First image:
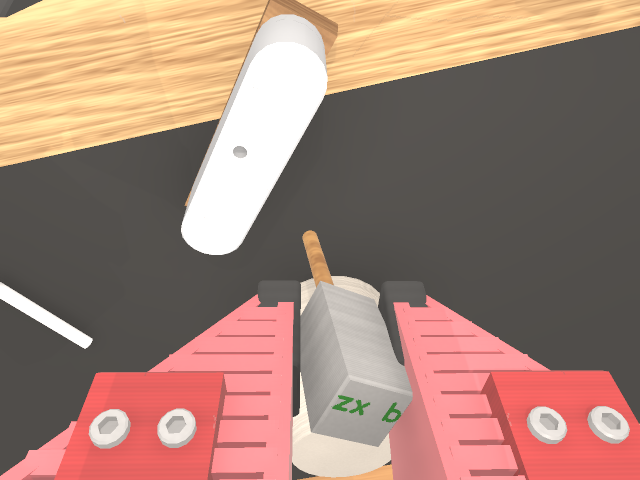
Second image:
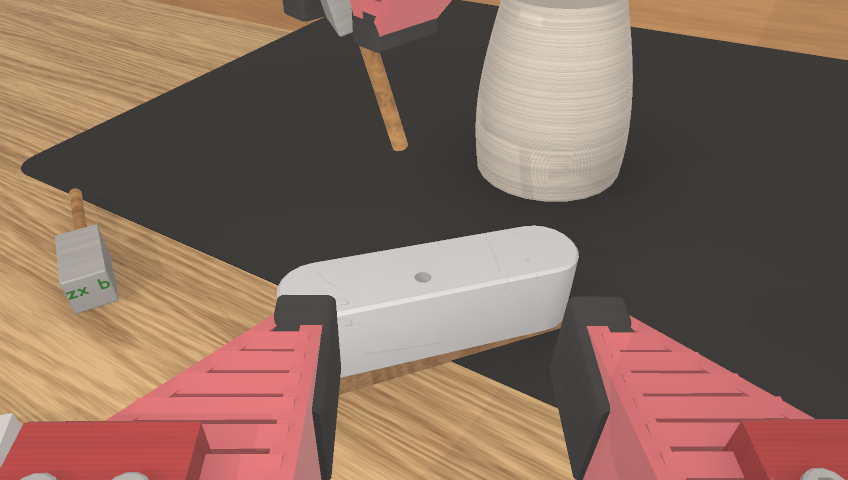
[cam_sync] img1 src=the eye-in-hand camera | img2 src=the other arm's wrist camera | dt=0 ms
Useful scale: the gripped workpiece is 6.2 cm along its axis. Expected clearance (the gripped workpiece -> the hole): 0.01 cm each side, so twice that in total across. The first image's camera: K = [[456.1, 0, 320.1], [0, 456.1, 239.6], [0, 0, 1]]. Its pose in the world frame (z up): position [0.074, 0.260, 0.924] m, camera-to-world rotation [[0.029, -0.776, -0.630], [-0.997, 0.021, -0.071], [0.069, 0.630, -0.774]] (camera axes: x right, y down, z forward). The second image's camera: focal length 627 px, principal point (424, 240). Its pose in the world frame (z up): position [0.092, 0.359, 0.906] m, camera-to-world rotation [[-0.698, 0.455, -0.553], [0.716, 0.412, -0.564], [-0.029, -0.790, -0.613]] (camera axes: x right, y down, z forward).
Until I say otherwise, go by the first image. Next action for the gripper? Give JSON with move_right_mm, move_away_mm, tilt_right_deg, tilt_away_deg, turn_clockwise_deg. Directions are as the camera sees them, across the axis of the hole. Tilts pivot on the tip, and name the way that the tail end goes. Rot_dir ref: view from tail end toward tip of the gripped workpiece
{"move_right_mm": -21.4, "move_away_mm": -8.9, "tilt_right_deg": -5, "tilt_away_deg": 17, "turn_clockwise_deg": 0}
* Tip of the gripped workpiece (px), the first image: (309, 237)
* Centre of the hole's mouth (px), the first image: (240, 152)
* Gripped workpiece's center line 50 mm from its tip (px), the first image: (348, 362)
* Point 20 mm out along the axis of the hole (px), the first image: (232, 193)
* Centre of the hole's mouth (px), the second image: (423, 277)
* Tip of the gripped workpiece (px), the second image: (400, 146)
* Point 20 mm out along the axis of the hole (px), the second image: (427, 211)
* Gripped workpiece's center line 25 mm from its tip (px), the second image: (372, 58)
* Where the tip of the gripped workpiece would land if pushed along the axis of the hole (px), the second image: (398, 226)
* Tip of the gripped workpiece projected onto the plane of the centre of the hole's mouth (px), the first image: (308, 182)
